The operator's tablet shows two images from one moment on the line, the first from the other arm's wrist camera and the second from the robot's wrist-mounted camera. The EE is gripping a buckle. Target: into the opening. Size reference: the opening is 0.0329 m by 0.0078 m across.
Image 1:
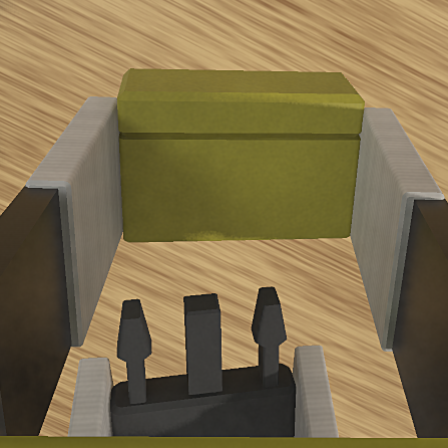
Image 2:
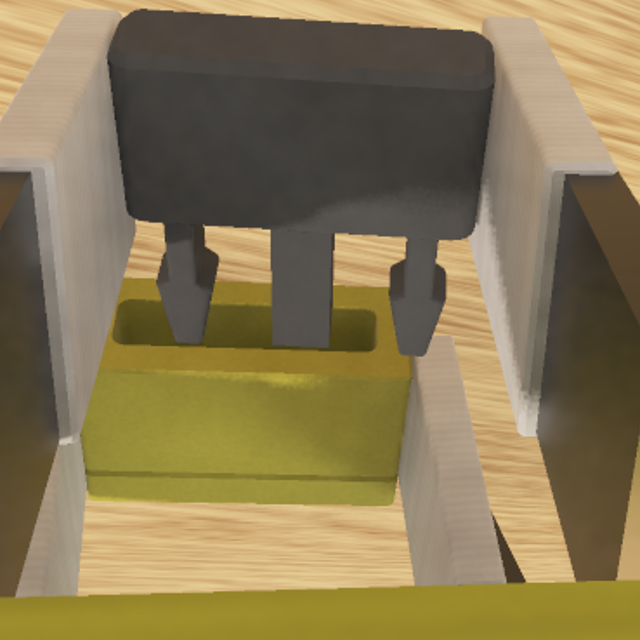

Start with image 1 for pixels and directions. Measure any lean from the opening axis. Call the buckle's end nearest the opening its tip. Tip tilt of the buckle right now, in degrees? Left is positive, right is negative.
+2°
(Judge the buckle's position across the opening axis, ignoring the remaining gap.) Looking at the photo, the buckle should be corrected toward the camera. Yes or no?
No
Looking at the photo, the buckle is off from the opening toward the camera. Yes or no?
Yes
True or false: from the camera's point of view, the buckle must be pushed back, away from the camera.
True
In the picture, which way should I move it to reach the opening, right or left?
right
